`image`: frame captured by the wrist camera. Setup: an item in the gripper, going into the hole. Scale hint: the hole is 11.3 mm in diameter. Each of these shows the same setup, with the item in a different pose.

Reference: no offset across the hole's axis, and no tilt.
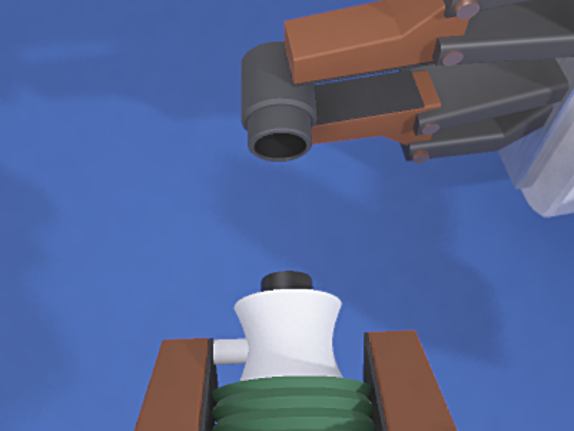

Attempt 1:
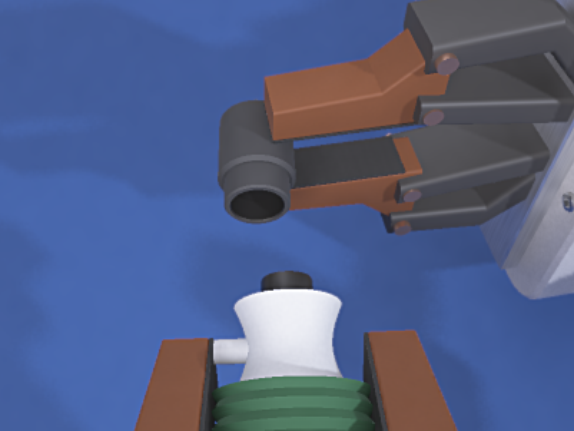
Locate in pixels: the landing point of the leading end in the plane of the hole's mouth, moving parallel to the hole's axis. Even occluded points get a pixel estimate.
(282, 205)

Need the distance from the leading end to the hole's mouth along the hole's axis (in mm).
17.3 mm

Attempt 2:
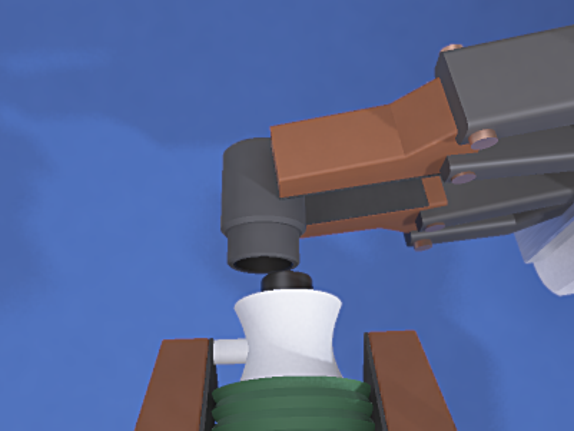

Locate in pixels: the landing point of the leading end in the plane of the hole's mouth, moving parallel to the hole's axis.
(286, 265)

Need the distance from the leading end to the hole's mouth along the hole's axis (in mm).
2.8 mm

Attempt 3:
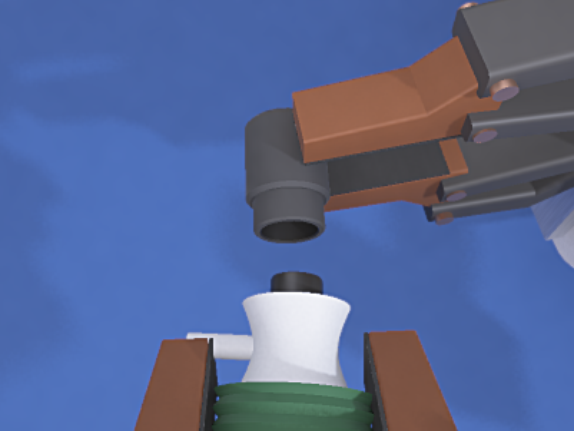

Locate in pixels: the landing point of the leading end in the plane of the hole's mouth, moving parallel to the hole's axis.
(294, 234)

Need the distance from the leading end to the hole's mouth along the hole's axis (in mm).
8.9 mm

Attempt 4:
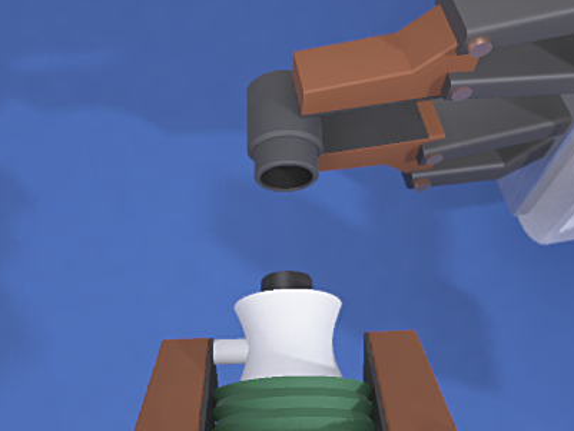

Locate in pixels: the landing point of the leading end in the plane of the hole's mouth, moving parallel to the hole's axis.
(281, 171)

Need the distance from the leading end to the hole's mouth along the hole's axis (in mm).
23.8 mm

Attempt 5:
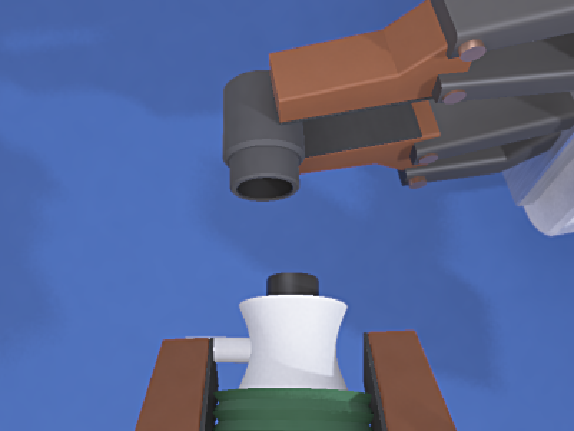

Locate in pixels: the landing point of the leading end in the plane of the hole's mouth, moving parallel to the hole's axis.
(288, 192)

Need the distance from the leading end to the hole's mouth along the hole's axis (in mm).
17.8 mm

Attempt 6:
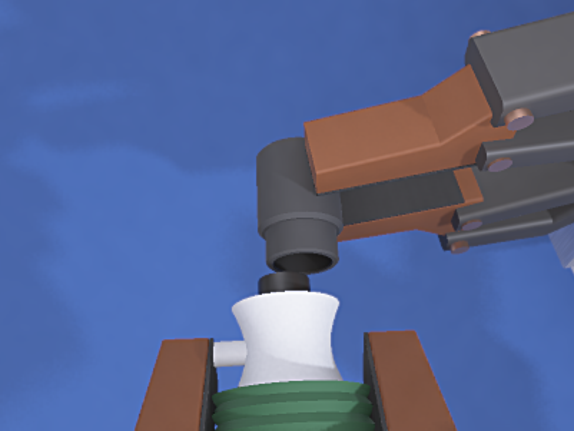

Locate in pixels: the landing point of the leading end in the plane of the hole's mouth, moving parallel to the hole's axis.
(282, 265)

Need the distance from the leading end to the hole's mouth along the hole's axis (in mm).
2.8 mm

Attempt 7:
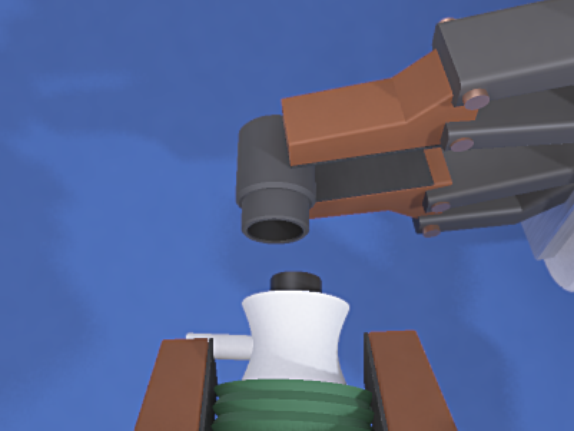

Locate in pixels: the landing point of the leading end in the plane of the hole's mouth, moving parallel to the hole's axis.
(295, 224)

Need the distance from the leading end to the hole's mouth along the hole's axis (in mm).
11.3 mm
